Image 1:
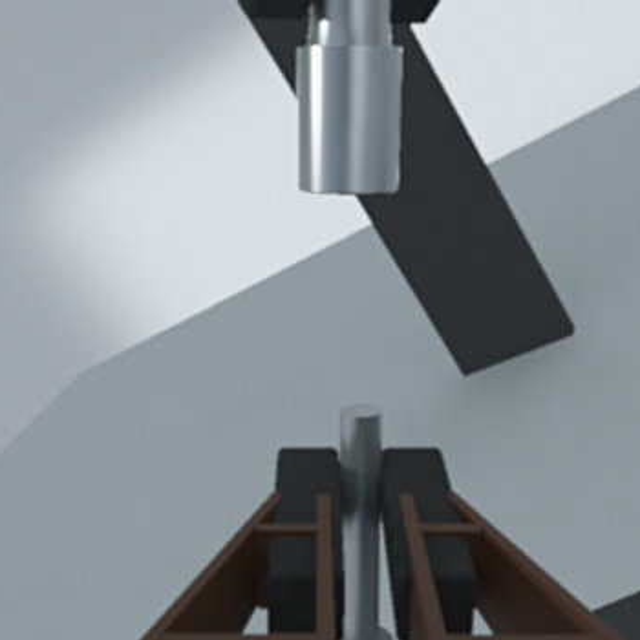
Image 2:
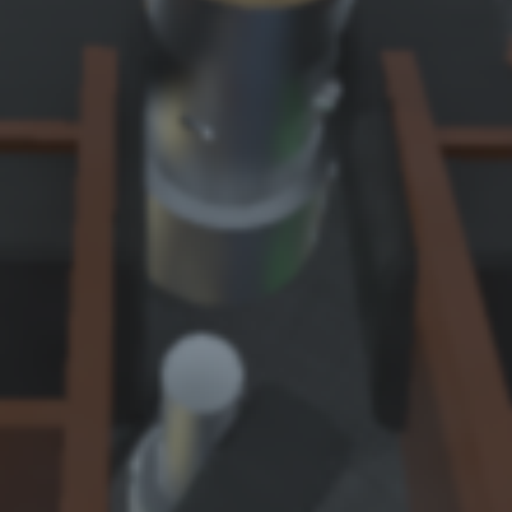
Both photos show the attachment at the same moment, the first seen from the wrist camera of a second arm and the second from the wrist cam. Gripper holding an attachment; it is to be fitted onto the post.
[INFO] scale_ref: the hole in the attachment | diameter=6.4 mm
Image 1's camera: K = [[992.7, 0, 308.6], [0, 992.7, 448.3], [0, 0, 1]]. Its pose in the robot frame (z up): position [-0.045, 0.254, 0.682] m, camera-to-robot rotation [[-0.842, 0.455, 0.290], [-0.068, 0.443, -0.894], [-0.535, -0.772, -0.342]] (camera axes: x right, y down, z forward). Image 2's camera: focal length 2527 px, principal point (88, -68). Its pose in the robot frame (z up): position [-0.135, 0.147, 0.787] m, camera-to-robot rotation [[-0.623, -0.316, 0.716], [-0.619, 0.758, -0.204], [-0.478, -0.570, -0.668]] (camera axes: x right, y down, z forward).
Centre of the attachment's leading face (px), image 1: (347, 190)
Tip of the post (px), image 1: (360, 410)
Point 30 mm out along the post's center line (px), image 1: (362, 189)
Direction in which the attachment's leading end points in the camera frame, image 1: [0.00, 0.94, 0.34]
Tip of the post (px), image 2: (202, 373)
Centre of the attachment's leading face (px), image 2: (219, 209)
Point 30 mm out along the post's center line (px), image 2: (215, 259)
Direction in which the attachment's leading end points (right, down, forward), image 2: [0.01, 0.40, 0.92]
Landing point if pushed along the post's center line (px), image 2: (205, 328)
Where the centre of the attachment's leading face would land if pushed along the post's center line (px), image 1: (347, 403)
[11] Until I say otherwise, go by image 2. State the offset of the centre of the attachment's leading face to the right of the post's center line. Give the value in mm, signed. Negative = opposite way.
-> 0.3
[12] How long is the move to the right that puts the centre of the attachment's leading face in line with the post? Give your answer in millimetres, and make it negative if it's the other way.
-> -0.3
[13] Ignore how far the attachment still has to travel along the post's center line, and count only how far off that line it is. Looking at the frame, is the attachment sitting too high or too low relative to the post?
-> Too high
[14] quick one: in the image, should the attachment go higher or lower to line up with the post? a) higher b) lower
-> b
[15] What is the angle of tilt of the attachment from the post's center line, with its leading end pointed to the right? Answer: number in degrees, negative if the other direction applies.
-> 0
